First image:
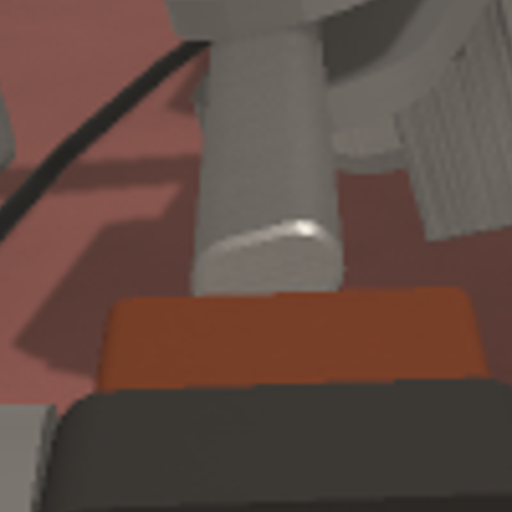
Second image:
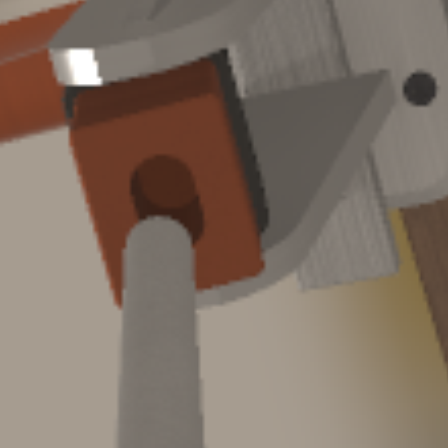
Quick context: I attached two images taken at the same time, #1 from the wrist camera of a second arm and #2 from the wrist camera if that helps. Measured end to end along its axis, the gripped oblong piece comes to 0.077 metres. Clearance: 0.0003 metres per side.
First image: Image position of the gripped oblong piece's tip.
(268, 277)

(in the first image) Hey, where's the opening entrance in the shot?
(293, 429)

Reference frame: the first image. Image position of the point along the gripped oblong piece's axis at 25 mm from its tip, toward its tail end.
(267, 167)

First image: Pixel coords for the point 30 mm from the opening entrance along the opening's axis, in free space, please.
(287, 255)

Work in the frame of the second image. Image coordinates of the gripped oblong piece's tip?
(159, 268)

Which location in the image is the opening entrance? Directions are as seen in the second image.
(167, 204)

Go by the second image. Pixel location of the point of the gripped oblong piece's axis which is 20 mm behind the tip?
(160, 346)

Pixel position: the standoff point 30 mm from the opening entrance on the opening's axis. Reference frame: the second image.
(169, 301)

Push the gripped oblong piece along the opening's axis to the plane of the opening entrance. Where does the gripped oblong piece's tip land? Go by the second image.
(158, 193)

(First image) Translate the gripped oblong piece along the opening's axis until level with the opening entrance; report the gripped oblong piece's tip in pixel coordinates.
(269, 421)

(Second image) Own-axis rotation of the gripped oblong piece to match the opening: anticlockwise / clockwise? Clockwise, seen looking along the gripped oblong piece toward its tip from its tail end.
Anticlockwise

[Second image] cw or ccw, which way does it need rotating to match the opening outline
ccw

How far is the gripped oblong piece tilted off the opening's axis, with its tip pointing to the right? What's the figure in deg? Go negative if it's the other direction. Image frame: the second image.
0

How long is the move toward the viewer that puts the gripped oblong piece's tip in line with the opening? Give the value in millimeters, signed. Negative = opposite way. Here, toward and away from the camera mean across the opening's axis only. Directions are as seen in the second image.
-1.2

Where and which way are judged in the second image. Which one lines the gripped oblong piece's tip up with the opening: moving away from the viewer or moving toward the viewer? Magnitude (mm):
1.2 mm away
